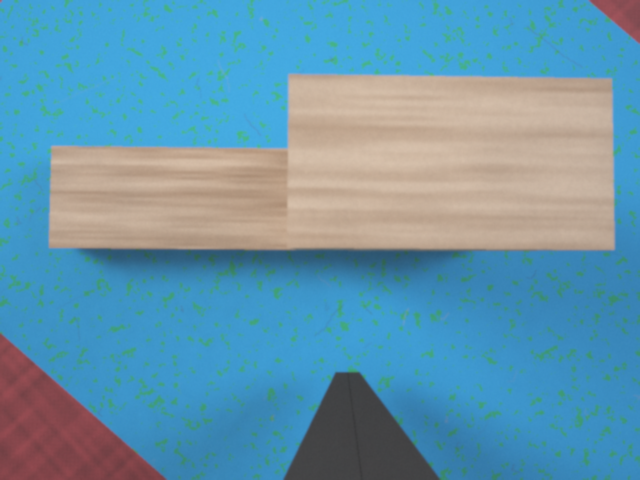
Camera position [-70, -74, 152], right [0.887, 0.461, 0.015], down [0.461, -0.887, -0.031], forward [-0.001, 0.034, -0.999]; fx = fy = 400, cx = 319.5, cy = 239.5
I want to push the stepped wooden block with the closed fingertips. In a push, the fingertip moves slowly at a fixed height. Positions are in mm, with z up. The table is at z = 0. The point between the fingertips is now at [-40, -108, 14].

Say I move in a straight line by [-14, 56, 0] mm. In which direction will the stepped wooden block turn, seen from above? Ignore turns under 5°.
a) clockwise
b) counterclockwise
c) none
b

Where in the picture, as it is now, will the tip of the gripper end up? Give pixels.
[384, 215]

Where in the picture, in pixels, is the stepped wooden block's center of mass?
[355, 192]

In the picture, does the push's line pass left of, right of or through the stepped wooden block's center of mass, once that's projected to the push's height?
Right of it
